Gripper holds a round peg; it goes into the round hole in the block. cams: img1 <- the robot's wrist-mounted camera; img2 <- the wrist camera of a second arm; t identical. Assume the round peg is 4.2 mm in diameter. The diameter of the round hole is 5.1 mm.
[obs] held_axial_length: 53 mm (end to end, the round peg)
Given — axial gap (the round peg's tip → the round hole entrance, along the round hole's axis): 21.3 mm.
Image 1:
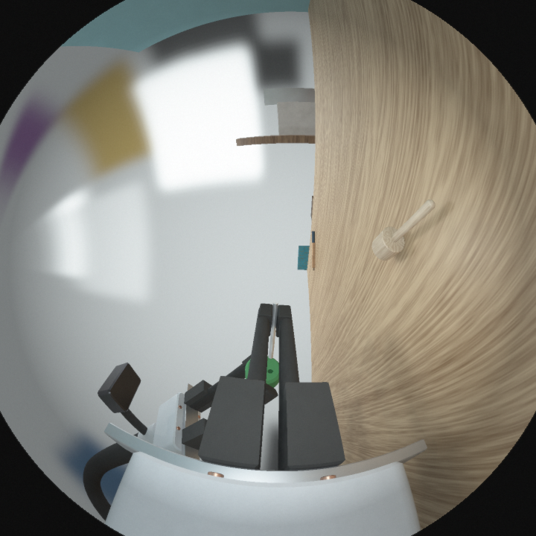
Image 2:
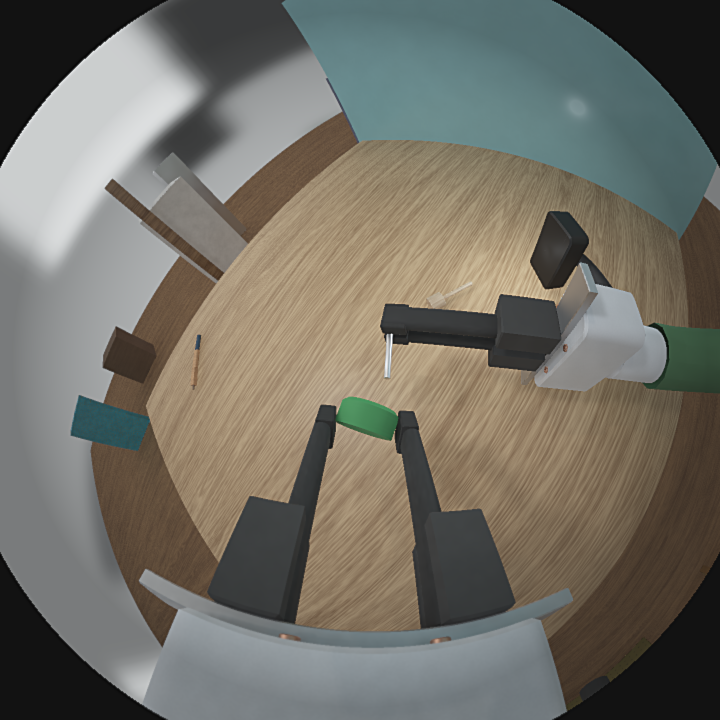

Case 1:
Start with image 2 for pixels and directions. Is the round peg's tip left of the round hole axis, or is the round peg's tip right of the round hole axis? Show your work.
Leading end at x=387, y=378, round hole at x=378, y=410
Gap along the axis ≈ 21.3 mm
Pushed straight in, it lands at x=376, y=409
Its miss has a component of 2.3 px left
Scale that way ≈ 1.6 px/mm
Offset = 2.3 / 1.6 = 1.4 mm
Answer: Left
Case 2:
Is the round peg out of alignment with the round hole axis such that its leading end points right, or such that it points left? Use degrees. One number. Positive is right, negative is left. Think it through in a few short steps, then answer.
Leading end at x=387, y=378
30 mm back along its center line: x=389, y=337
If it were straight, that would be at x=399, y=338
The difference has a component of 10.2 px left
At about 1.45 px/mm, that's 10.2 / 1.45 = 7.0 mm
Its rear end leans asin(7.0 / 30) = 13° that way, so its leading end points right
Answer: 13
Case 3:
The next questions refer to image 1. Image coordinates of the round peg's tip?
x=270, y=357
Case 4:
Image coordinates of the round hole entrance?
x=270, y=371
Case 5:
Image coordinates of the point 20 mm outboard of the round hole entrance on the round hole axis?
x=272, y=359
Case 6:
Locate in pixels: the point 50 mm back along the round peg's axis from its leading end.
x=275, y=307
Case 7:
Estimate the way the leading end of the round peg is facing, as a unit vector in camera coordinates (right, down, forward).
[-0.06, 0.98, 0.20]
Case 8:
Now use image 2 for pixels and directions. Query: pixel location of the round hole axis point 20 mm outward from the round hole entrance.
x=388, y=381
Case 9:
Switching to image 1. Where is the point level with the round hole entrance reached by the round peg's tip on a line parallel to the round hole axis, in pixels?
x=268, y=370
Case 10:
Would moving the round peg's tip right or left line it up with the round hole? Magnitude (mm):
Right, 1.5 mm
